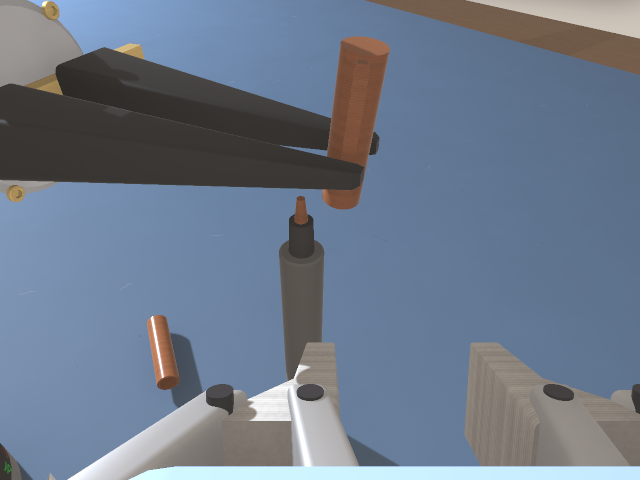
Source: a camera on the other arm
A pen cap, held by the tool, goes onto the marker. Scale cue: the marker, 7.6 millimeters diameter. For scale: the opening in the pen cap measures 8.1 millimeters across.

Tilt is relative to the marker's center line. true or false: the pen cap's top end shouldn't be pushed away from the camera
false
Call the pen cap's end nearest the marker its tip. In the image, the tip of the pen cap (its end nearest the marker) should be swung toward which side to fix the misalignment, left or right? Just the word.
right
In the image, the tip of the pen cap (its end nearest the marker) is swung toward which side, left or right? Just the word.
left
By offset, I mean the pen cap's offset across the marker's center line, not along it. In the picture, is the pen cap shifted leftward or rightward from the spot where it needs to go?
It's shifted rightward.
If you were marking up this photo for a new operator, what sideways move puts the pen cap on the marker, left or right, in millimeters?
Left, 10.6 mm
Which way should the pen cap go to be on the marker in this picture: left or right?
left
